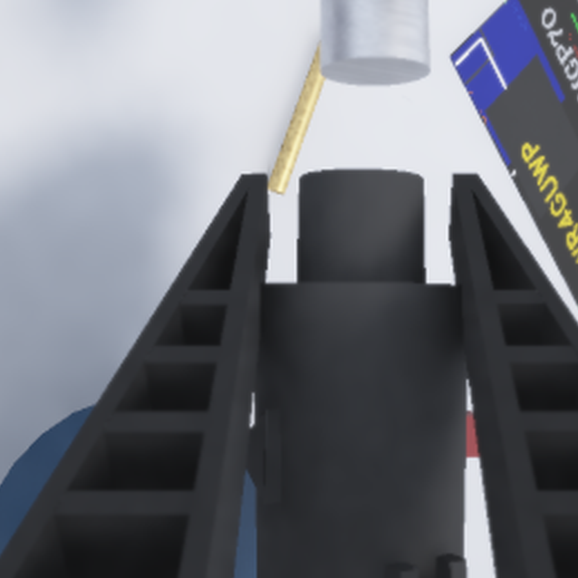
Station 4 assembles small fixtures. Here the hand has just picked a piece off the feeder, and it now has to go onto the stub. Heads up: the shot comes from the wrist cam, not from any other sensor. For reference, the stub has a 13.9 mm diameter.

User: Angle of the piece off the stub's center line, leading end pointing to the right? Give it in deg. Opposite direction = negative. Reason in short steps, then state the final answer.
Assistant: Leading end at (361, 177)
30 mm back along its center line: (360, 401)
If it were straight, that would be at (363, 402)
The difference has a component of 2.7 px to the left
At about 7.49 px/mm, that's 2.7 / 7.49 = 0.4 mm
Its tail end leans asin(0.4 / 30) = 1° that way, so its leading end points to the right
Final answer: 1

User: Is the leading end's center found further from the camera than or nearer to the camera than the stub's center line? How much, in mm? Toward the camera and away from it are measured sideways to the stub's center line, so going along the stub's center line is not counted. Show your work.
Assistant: Leading end at (361, 177), stub at (375, 72)
Gap along the axis ≈ 10.1 mm
Pushed straight on, it lands at (361, 108)
Its miss has a component of 36.1 px further from the camera
Scale that way ≈ 1.81 px/mm
Offset = 36.1 / 1.81 = 19.9 mm
Final answer: further, 19.9 mm
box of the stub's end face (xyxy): [320, 56, 430, 86]
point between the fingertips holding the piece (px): (359, 205)
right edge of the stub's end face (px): (430, 71)
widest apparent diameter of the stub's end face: 110 px
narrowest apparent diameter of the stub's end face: 30 px
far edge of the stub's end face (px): (374, 86)
